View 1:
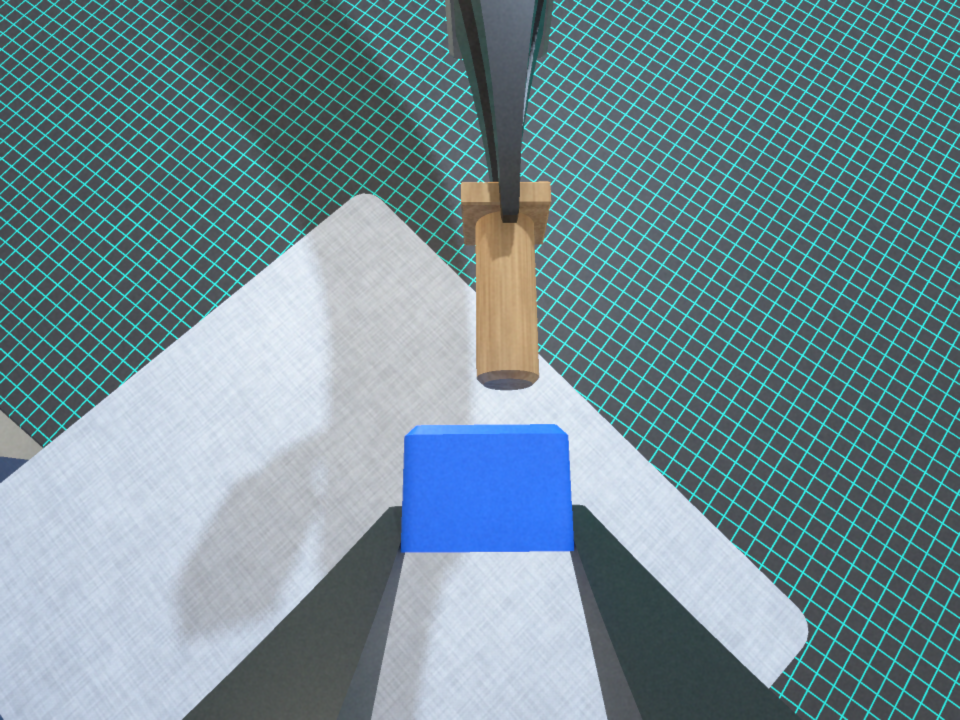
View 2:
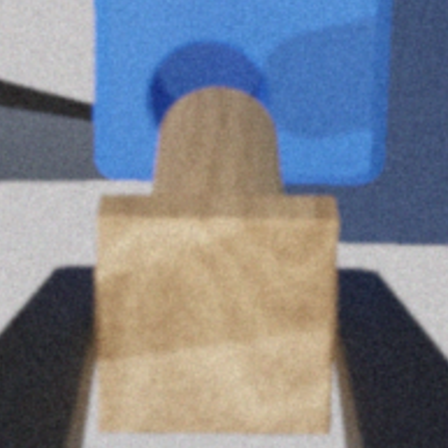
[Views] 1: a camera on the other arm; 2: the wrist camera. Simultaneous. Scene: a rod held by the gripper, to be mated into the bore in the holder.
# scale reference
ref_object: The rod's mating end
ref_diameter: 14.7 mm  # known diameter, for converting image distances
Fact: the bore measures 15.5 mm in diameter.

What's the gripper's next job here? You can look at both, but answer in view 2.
Move the rod 1 mm to the left and 1 mm toward the viewer. Then guide it straight in.
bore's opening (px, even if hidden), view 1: [504, 434]
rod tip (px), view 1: [507, 384]
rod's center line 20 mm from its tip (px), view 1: [506, 304]
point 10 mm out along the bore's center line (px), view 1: [504, 391]
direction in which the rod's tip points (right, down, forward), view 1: [0.01, 0.96, -0.29]
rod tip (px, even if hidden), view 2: [218, 139]
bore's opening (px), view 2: [208, 99]
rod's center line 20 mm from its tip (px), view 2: [217, 205]
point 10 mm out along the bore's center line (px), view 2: [207, 126]
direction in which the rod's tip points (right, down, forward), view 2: [0.00, -0.24, 0.97]
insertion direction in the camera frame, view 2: [0.00, -0.24, 0.97]
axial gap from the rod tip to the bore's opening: 12 mm
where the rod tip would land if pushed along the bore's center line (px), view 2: [218, 106]
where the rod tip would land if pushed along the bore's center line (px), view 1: [509, 435]
